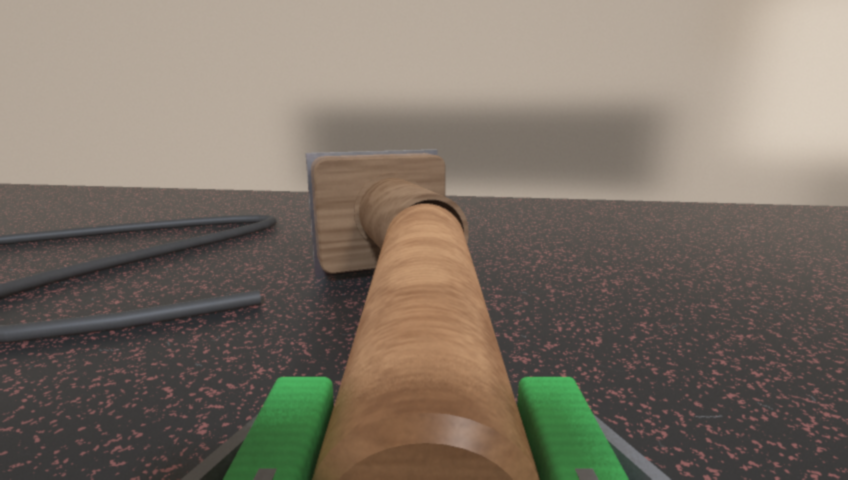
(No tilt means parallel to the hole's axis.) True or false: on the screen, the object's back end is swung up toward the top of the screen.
False

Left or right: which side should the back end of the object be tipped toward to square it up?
Right

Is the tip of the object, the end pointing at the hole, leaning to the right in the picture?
Yes

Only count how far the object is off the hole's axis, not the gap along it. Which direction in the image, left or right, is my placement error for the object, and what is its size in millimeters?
Left, 2.9 mm

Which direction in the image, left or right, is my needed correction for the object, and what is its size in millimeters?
Right, 2.9 mm

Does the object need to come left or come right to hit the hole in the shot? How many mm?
Right, 2.9 mm
